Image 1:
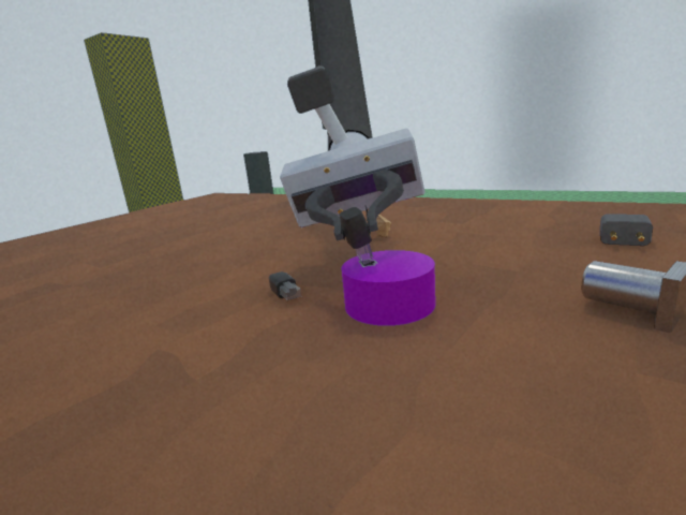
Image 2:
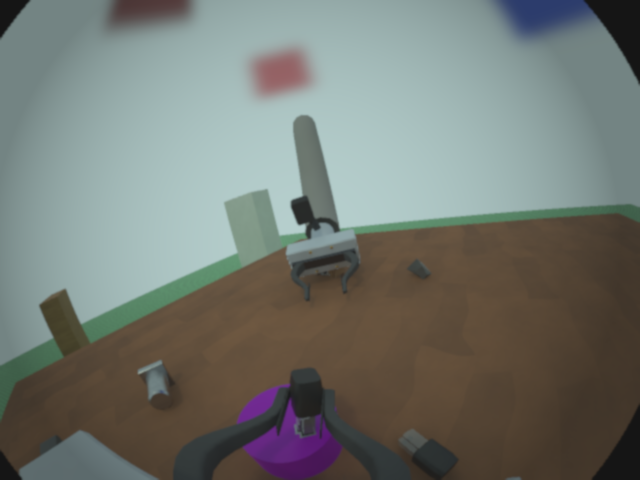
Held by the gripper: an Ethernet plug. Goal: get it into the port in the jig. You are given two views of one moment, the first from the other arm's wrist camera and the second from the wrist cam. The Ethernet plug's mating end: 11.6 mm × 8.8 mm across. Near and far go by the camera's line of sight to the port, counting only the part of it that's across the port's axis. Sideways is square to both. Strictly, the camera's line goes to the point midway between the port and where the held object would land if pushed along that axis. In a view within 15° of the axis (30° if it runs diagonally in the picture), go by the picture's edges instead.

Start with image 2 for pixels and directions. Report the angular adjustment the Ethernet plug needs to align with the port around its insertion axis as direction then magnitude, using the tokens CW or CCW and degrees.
CW 9

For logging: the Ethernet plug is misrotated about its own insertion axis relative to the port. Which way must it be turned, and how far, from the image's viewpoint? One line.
clockwise 9 degrees

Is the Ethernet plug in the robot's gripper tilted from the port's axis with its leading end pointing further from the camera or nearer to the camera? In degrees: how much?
nearer, 8°

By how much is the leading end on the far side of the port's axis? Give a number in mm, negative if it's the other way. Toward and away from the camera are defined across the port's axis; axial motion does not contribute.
-1.5
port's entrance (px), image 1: [366, 262]
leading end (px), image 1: [365, 259]
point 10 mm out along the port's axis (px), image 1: [365, 249]
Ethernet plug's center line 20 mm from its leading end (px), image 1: [357, 235]
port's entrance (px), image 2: [306, 426]
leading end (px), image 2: [306, 427]
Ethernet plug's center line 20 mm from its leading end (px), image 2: [306, 402]
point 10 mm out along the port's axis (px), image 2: [302, 418]
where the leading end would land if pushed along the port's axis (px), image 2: [307, 428]
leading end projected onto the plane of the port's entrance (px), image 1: [365, 262]
